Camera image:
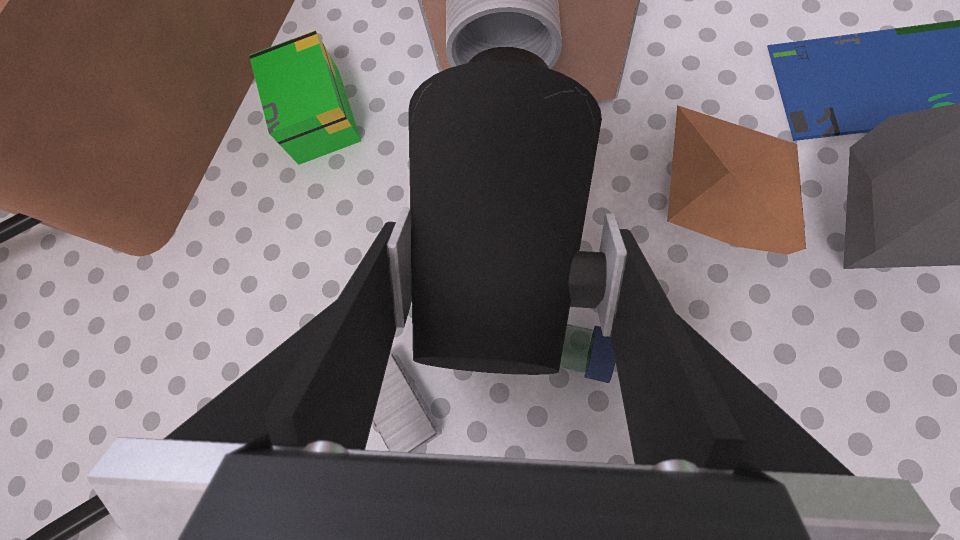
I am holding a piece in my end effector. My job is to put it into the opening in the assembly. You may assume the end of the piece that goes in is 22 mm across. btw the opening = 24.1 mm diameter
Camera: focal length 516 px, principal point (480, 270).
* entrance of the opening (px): (503, 51)
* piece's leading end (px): (507, 76)
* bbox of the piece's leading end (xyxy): [465, 46, 550, 100]
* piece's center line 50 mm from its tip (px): (492, 271)
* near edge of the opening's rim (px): (502, 15)
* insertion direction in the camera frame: [-0.02, -0.96, 0.28]
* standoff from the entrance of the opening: 7.2 mm
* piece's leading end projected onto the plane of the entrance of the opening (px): (506, 51)
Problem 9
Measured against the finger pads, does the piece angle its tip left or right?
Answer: right
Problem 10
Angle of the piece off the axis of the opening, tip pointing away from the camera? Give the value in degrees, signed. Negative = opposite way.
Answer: 0
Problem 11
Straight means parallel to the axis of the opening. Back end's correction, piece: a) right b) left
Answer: a
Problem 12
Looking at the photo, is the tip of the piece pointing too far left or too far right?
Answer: It's pointing too far right.
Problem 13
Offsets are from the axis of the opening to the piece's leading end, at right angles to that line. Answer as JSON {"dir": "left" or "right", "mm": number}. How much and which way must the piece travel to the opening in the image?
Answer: {"dir": "left", "mm": 0.7}
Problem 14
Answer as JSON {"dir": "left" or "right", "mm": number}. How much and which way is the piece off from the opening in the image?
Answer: {"dir": "right", "mm": 0.7}
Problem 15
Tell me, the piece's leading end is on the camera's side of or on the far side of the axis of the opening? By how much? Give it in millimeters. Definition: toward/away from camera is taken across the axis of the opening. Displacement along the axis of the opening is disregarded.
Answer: camera's side, 0.1 mm
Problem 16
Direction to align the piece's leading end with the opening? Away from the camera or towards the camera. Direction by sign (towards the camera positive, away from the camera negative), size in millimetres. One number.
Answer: -0.1
